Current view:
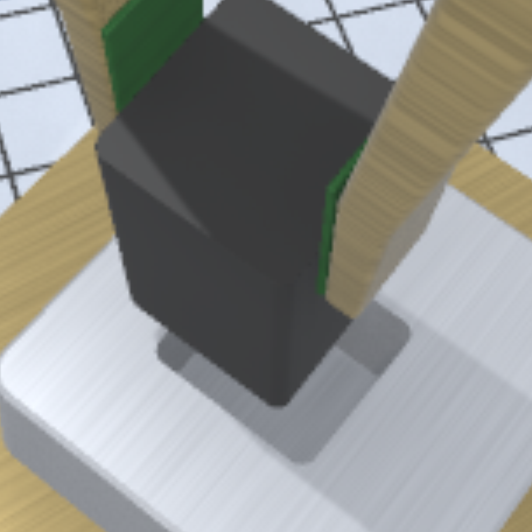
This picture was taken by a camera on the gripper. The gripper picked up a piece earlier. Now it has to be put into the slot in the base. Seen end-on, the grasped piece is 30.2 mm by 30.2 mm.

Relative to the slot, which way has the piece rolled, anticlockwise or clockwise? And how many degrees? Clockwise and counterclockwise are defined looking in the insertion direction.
0°
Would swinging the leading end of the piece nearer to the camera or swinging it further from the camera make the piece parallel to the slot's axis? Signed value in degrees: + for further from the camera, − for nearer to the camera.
-8
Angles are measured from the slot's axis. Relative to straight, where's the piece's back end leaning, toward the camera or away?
It's leaning toward the camera.
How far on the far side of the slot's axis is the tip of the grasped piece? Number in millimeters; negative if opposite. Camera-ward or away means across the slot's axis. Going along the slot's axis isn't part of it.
2.9
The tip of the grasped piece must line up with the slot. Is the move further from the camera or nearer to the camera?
Nearer
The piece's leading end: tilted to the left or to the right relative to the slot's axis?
Right
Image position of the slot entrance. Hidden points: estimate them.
(285, 341)
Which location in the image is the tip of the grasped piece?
(261, 280)
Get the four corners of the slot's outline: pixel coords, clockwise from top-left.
(267, 222), (417, 330), (304, 471), (149, 352)
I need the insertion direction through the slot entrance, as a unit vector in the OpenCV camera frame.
[-0.09, 0.52, 0.85]
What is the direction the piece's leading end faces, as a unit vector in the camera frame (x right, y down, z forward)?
[0.00, 0.41, 0.91]
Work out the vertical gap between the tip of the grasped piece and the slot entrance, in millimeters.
13.4 mm
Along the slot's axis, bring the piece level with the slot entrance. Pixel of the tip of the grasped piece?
(253, 317)
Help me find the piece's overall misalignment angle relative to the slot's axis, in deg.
9°
